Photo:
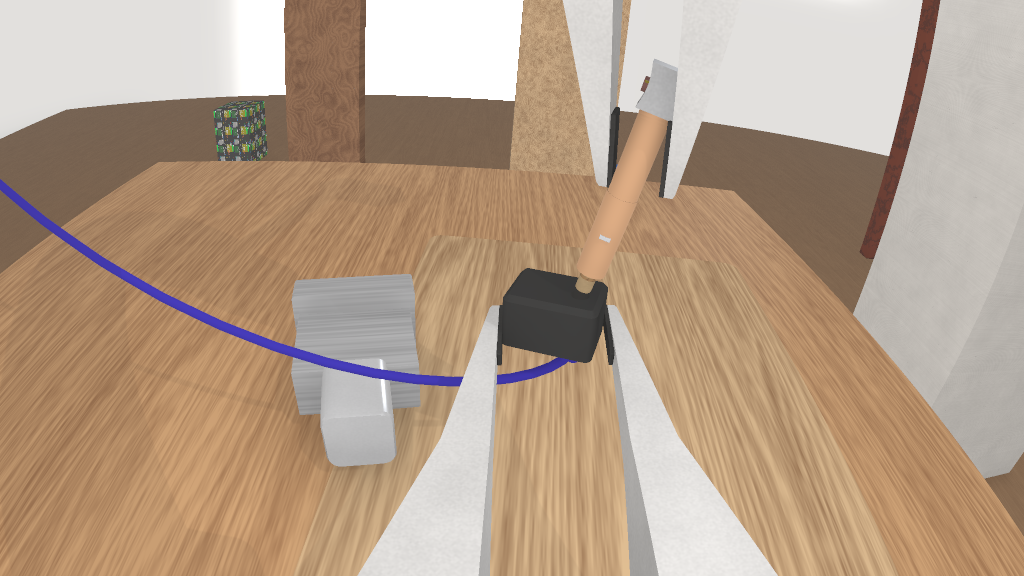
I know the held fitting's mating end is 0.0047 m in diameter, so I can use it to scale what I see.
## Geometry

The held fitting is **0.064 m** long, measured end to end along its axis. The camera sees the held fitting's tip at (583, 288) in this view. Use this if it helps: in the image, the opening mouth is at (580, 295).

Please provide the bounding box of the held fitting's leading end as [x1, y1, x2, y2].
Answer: [575, 283, 590, 293]

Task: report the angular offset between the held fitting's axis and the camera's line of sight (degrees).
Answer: 60°

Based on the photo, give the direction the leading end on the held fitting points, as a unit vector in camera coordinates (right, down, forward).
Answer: [-0.28, 0.80, 0.53]

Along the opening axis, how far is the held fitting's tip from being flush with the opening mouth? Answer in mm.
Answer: 1.0 mm

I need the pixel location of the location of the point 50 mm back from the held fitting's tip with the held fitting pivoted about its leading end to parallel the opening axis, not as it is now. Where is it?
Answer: (601, 109)

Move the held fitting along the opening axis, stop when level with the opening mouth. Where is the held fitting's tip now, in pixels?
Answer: (582, 291)

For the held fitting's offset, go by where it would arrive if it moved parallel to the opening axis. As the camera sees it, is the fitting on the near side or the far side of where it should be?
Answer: the far side

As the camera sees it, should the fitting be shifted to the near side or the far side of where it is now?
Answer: the near side

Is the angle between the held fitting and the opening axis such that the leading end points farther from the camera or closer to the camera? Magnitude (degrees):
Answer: farther, 3°

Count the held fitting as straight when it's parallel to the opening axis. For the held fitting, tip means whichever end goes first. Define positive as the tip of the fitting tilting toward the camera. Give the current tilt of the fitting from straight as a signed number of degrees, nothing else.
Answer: -3

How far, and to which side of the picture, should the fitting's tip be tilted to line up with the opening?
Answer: 14° to the right

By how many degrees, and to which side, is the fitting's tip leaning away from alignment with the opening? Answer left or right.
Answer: 14 degrees, left
